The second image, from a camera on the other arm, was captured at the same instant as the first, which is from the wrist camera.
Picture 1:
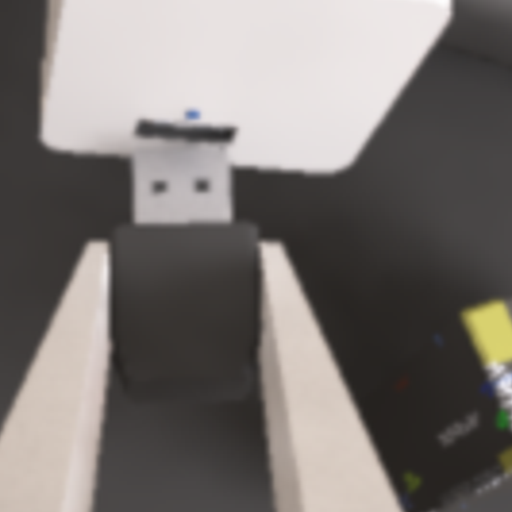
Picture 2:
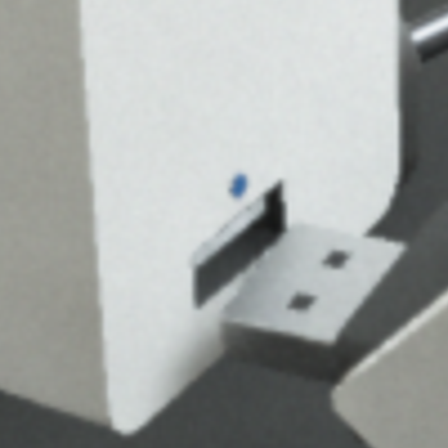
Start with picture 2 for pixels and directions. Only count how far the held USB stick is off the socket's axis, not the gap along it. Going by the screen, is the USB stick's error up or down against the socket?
The error is down on the screen.
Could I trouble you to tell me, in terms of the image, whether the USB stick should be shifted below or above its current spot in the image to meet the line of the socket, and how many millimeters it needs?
Above, 3 mm
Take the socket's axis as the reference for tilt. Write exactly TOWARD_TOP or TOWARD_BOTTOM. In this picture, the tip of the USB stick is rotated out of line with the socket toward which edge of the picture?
TOWARD_BOTTOM
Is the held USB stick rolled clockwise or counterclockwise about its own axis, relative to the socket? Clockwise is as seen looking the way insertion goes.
Counterclockwise
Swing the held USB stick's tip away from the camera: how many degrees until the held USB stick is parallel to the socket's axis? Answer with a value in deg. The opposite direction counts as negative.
-2
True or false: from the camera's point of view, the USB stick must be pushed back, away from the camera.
False
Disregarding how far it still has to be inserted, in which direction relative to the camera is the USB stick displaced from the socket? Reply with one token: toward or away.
away
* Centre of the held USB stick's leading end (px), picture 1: [180, 155]
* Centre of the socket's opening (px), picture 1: [185, 131]
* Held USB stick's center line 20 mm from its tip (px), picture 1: [184, 298]
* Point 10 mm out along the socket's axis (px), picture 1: [184, 204]
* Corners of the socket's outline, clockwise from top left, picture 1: [140, 118], [236, 127], [229, 143], [135, 135]
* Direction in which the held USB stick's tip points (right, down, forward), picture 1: [-0.03, -0.91, 0.42]
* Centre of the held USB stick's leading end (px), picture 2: [260, 289]
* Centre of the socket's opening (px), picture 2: [239, 243]
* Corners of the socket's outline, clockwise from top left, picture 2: [193, 254], [281, 180], [284, 233], [196, 307]
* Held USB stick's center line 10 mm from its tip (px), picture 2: [373, 315]
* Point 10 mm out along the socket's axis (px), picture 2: [352, 280]
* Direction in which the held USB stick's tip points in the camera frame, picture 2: [-0.90, -0.24, 0.37]
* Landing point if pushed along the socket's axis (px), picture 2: [240, 282]
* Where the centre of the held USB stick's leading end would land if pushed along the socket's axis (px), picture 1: [180, 143]
